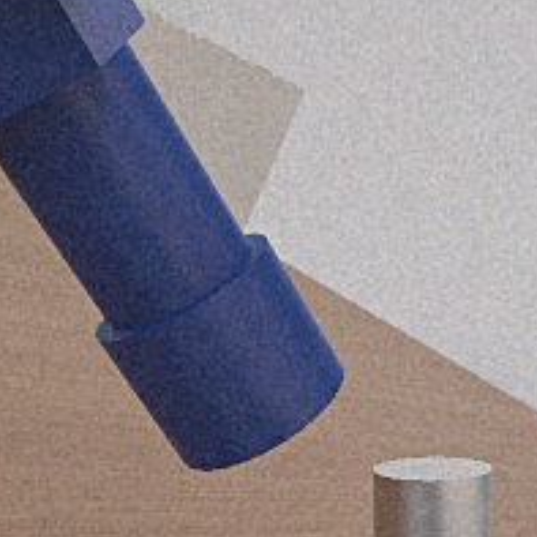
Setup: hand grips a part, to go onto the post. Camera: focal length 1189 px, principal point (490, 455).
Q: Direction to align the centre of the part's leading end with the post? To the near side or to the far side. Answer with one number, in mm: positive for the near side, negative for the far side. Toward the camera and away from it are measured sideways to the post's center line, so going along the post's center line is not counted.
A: +5

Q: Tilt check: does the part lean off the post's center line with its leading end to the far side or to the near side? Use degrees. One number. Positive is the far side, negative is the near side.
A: +17

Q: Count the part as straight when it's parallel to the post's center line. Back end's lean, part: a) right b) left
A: b
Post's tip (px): (432, 468)
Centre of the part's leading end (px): (265, 414)
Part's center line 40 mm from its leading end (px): (16, 29)
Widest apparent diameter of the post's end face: 120 px
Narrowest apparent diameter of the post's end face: 23 px
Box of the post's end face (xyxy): [372, 457, 492, 480]
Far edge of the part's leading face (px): (259, 383)
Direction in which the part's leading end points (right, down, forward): [0.43, 0.78, 0.46]
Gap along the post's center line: 5 mm
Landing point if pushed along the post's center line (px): (266, 462)
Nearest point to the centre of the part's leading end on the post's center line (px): (432, 419)
